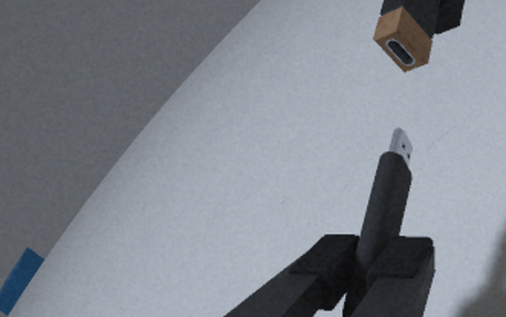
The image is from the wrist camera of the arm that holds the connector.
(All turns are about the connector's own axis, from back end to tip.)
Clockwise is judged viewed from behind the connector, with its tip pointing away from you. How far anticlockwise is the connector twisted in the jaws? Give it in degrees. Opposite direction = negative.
7
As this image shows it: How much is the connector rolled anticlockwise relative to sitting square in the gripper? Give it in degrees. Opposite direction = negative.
7
